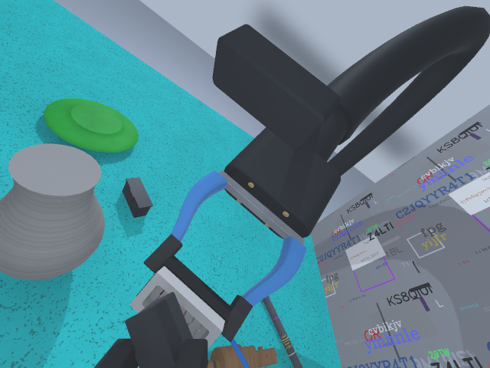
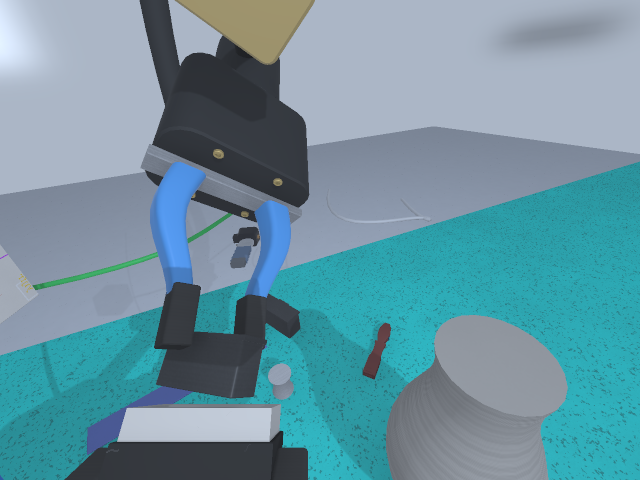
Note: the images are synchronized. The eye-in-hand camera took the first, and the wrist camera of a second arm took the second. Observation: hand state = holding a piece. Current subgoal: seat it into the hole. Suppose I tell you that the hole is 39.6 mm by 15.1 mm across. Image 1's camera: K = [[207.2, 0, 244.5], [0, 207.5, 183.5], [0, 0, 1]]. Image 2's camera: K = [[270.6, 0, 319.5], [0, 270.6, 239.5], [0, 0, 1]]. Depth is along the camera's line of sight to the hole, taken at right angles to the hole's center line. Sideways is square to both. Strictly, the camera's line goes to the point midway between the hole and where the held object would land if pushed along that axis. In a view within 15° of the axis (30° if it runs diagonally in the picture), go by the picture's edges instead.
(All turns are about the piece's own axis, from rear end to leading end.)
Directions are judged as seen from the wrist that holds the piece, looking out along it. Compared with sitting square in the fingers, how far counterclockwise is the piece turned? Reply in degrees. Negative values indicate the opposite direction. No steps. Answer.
26

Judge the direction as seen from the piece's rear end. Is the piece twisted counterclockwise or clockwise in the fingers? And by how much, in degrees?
counterclockwise, 26°

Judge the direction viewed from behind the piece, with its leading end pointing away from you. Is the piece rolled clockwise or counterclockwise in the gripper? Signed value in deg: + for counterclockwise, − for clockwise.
26
